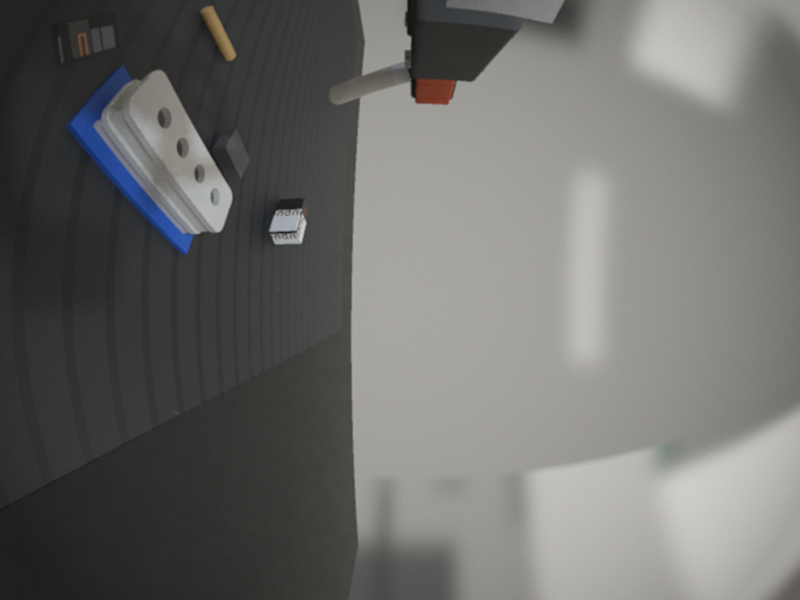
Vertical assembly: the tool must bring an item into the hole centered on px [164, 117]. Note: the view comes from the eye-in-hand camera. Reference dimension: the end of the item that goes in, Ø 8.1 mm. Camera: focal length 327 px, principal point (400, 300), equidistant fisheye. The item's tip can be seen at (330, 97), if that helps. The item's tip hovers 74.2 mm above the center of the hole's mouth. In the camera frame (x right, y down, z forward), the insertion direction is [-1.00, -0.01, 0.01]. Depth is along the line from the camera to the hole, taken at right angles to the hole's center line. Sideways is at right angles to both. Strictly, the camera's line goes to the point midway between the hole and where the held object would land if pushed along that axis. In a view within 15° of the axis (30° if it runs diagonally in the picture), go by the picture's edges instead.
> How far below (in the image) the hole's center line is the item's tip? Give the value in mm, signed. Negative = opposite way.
5.2
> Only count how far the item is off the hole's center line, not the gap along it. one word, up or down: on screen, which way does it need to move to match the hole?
up
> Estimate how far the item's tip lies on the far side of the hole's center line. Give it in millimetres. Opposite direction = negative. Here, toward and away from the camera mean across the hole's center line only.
12.1
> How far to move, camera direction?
12.1 mm toward the camera.
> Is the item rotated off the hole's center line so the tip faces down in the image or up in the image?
Down
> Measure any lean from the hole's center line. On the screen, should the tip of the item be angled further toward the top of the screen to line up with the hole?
Yes
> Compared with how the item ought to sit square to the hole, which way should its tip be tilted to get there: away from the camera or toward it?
Toward it
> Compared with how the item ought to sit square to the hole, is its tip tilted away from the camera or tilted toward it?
Away from the camera
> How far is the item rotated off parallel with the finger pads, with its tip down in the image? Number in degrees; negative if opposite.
1
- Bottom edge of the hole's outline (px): (166, 128)
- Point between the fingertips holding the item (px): (431, 70)
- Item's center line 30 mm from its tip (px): (396, 74)
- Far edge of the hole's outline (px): (171, 116)
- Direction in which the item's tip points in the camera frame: [-0.89, 0.00, 0.45]
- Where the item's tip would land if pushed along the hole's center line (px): (181, 123)
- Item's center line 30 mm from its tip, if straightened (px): (404, 95)
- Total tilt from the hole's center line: 26 deg
